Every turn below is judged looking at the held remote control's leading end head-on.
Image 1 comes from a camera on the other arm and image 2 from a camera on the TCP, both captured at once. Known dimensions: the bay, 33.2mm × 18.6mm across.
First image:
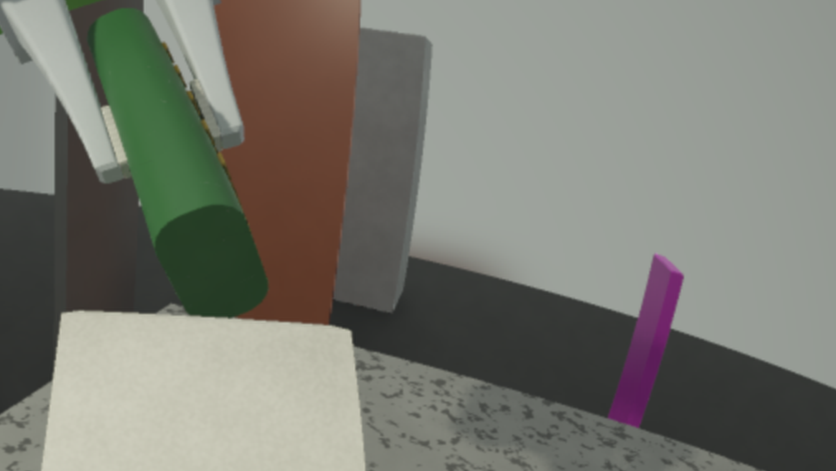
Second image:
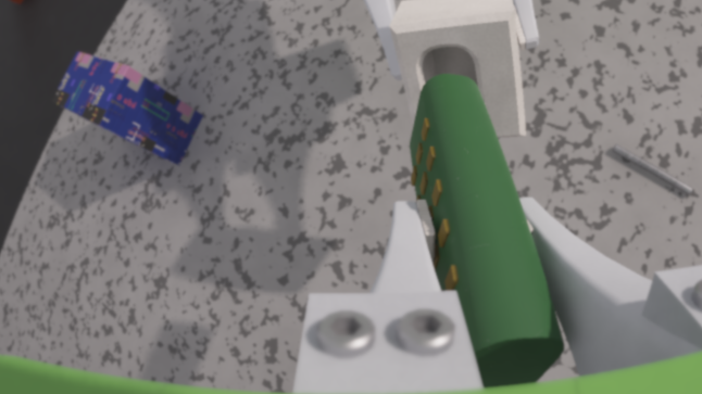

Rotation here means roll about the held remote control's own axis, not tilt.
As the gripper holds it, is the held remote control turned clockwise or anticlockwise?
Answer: anticlockwise

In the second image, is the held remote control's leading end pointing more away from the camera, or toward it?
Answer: away

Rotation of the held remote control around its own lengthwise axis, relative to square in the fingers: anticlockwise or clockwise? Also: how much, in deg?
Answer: anticlockwise, 7°
